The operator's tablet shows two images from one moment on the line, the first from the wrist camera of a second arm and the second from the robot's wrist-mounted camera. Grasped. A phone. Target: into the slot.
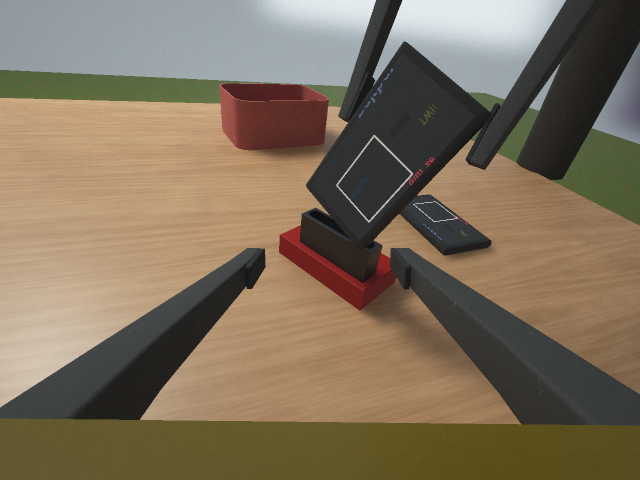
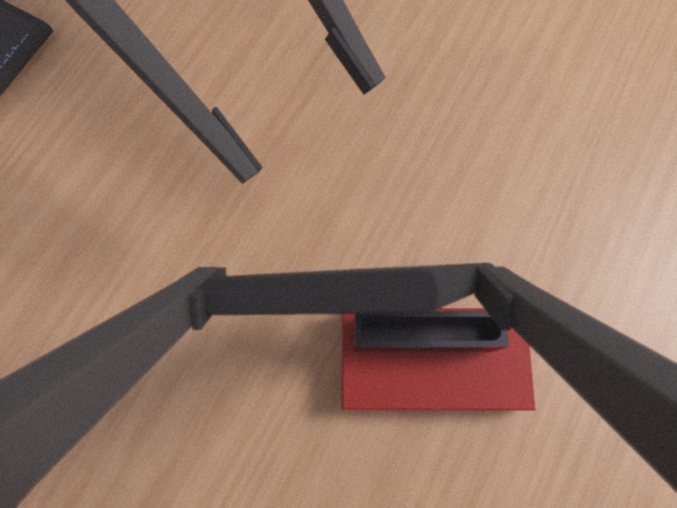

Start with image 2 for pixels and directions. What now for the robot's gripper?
Swing the phone's rear end 22 degrees right and 14 degrees up in the image, pivoting on its tip. Shift the phone 6.6 mm right and 18.7 mm down in the image. Then slide it straight in.
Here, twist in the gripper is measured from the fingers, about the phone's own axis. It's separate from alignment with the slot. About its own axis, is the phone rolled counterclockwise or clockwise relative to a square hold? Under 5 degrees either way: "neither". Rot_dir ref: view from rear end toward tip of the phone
neither
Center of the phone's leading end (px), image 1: (334, 215)
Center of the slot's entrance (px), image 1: (340, 228)
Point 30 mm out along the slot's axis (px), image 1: (346, 193)
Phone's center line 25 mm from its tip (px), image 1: (356, 189)
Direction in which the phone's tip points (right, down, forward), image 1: [-0.53, 0.64, 0.56]
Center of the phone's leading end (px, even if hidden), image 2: (420, 277)
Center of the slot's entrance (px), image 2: (430, 328)
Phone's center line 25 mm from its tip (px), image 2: (403, 279)
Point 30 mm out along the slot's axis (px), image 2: (442, 319)
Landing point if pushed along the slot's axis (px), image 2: (414, 287)
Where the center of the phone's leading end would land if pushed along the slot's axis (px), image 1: (330, 241)
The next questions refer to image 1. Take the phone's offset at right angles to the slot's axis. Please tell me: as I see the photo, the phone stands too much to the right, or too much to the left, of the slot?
Too much to the left
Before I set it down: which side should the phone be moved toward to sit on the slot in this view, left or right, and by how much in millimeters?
Right, 5.6 millimeters
